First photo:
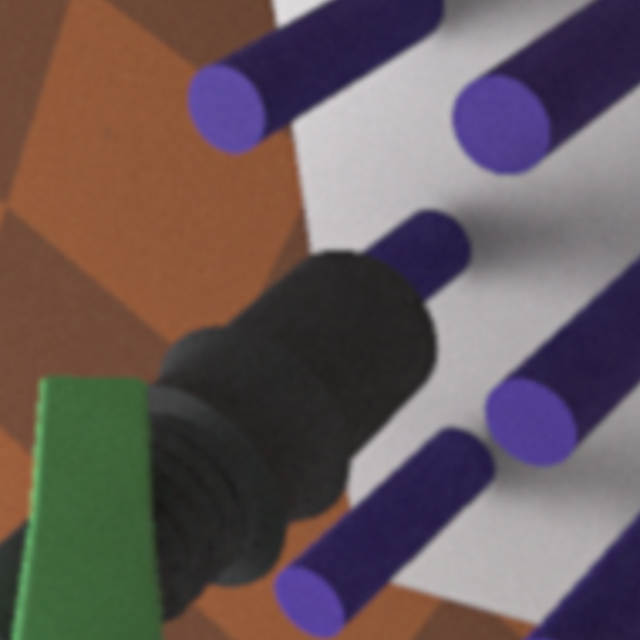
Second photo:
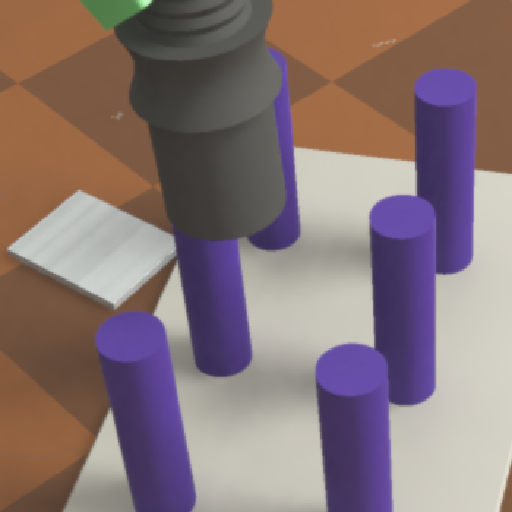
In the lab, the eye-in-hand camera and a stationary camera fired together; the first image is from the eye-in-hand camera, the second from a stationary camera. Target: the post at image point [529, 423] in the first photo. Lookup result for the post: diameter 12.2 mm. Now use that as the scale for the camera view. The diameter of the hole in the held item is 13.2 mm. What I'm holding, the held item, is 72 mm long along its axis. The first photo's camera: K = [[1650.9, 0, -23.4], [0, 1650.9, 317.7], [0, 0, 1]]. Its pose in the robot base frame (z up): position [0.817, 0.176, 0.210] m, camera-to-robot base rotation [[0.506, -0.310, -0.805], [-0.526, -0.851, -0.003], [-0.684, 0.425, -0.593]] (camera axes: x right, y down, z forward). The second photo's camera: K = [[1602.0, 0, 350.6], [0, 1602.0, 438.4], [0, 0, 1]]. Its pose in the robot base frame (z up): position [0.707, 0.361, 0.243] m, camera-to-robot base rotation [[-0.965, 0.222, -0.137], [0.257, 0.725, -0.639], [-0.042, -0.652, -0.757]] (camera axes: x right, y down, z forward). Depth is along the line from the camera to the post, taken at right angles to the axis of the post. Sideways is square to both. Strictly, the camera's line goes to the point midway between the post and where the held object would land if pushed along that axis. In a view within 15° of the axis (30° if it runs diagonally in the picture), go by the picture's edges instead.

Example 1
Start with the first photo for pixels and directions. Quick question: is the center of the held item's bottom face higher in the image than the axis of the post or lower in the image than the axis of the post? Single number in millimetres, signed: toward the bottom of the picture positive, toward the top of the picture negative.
-22
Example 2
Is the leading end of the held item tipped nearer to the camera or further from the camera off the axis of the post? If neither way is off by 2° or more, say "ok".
ok
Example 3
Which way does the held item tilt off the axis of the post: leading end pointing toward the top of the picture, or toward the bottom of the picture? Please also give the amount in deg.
Up, 3°
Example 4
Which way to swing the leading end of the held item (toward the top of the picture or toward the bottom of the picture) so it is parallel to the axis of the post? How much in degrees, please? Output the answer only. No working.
Down, 3°
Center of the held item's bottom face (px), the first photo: (359, 325)
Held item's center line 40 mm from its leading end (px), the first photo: (168, 501)
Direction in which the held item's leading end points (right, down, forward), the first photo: [0.64, -0.46, 0.61]
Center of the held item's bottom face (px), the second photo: (226, 203)
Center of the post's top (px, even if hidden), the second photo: (198, 189)
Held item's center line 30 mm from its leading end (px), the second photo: (199, 53)
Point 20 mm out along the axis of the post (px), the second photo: (185, 103)
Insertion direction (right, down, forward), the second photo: [0.04, 0.65, 0.76]
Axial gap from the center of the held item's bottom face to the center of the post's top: 15 mm
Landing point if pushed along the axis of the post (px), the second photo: (234, 265)
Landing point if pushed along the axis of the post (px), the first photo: (422, 276)
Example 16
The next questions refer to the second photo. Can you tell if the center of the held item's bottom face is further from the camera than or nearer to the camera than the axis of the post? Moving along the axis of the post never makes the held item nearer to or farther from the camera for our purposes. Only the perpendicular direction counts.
Nearer
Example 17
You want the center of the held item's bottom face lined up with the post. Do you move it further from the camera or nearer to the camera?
Further
